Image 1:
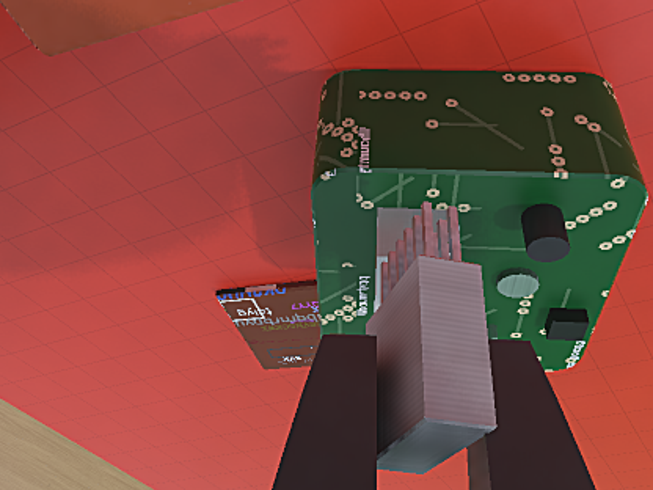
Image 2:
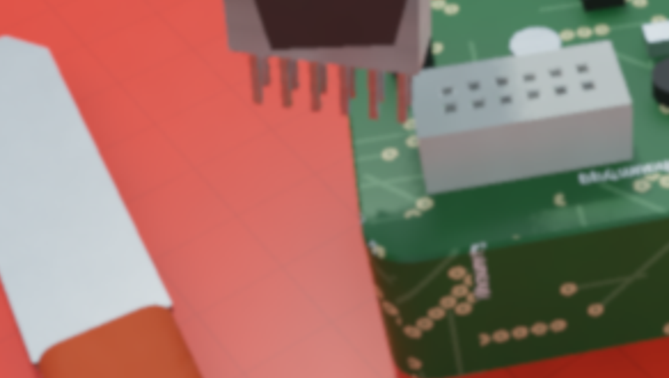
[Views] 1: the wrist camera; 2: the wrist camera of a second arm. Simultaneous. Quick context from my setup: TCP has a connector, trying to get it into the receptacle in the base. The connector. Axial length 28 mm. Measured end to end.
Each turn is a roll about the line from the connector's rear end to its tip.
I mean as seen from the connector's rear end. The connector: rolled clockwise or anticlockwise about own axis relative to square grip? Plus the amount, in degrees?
Clockwise, 16 degrees

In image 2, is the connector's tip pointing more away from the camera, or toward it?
Away

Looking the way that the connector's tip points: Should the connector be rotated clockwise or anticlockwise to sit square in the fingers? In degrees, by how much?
Anticlockwise, 16 degrees

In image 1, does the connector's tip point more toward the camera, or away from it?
Away

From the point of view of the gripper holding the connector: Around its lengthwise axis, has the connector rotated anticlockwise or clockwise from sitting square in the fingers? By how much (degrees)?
Clockwise, 16 degrees

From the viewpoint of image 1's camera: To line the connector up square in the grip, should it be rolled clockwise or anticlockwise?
Anticlockwise
